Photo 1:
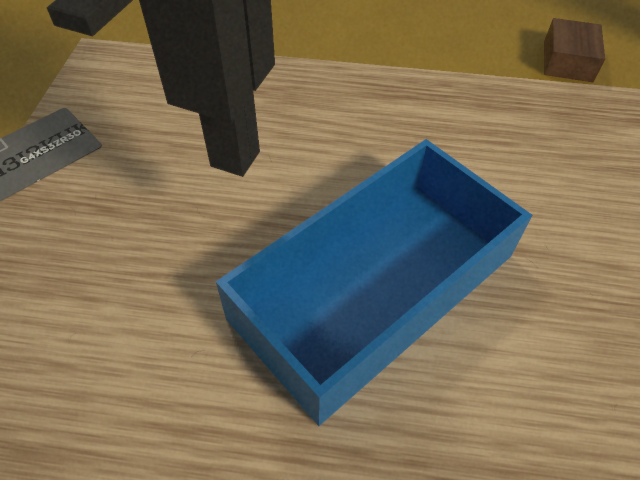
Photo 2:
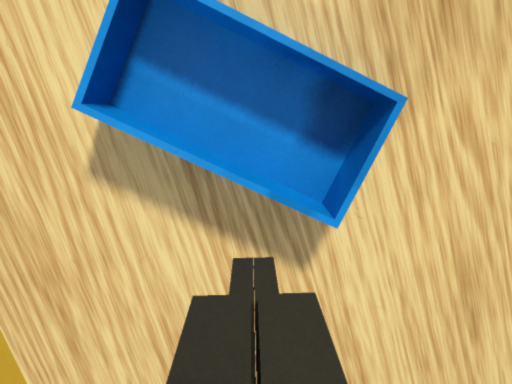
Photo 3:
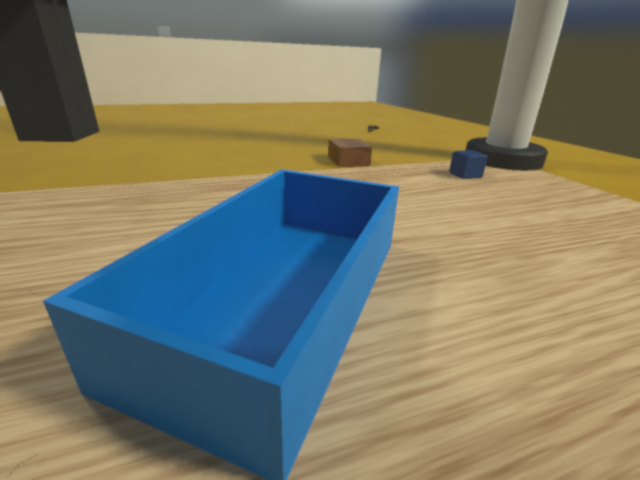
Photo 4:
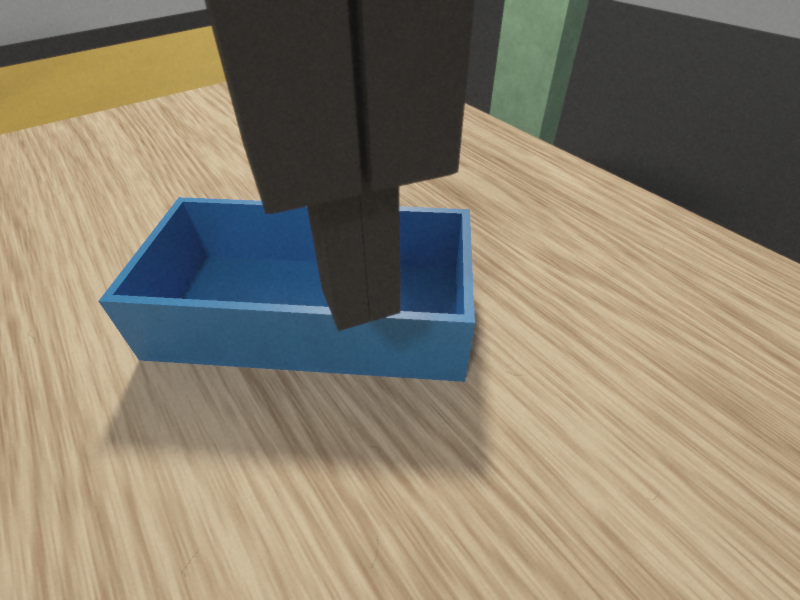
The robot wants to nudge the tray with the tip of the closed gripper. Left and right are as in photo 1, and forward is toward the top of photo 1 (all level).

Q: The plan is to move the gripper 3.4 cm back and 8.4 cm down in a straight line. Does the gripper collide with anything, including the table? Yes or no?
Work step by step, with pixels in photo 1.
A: Path of the gripper's tip: [235, 159] to [247, 304]
Height above the table: 7.7 cm to -0.6 cm
After 5.8 cm, a finger hits the tray at [247, 260].
Answer: Yes
